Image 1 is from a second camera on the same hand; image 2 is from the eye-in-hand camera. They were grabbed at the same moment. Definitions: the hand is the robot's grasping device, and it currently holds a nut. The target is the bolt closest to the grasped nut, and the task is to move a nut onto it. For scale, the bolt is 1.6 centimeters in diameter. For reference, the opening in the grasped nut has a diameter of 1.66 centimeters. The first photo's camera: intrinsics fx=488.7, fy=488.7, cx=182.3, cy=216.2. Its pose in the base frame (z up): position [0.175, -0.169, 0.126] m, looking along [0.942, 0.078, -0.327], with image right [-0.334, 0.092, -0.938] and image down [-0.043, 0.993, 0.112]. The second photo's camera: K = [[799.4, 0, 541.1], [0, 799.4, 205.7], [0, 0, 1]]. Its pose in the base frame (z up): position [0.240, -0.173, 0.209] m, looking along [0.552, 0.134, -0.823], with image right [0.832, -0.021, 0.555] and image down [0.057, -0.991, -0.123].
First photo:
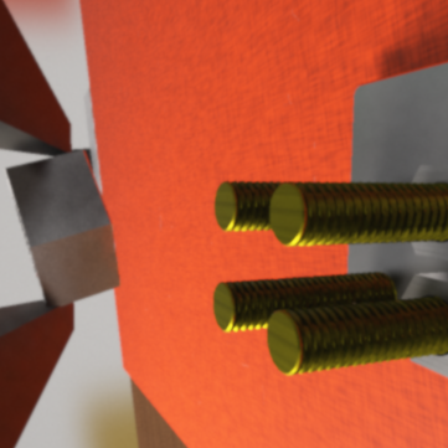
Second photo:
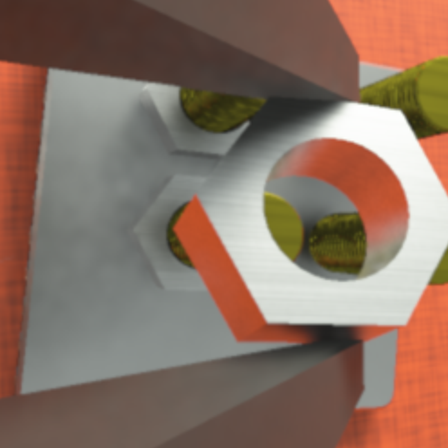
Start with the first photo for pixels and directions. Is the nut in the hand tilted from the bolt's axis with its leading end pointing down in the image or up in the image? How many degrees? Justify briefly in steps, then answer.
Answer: Leading end at (95, 215)
10 mm back along its center line: (44, 230)
If it were straight, that would be at (42, 216)
The difference has a component of 14.1 px down in the image
At about 5.35 px/mm, that's 14.1 / 5.35 = 2.6 mm
Its back end leans asin(2.6 / 10) = 15° that way, so its leading end points up in the image
Final answer: Up, 15°

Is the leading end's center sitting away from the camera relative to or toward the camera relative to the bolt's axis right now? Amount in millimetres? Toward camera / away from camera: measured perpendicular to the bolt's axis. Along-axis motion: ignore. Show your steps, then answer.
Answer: The first photo: leading end at (95, 215), bolt at (285, 214)
The second photo: leading end at (303, 239), bolt at (261, 235)
Let g be the gap along the axis, d the offset away from the first photo's camera, and s the offset downward in the first photo
s ≈ -0.1 mm
In the first photo it looks 35.9 mm out along the axis: 0.85 g + 0.52 d = 35.9
In the second photo it looks 4.9 mm out along the axis: 0.24 g + 0.97 d - 0.03 s = 4.9
Solving: g = 46.1 mm, d = -6.4 mm
Final answer: Toward, 6.4 mm
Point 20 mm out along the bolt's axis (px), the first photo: (207, 215)
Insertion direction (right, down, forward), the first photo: [0.94, -0.01, 0.34]
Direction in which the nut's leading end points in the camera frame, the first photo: [0.91, -0.28, 0.32]
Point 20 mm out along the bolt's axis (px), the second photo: (294, 236)
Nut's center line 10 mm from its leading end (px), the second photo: (329, 216)
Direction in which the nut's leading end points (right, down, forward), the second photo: [-0.53, 0.29, 0.80]
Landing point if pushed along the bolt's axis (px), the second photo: (221, 236)
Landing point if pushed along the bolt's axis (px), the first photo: (300, 213)

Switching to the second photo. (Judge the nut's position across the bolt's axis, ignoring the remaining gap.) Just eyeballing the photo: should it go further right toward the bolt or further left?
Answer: It should go further right.

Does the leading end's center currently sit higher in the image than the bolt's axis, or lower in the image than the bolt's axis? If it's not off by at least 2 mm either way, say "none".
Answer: none
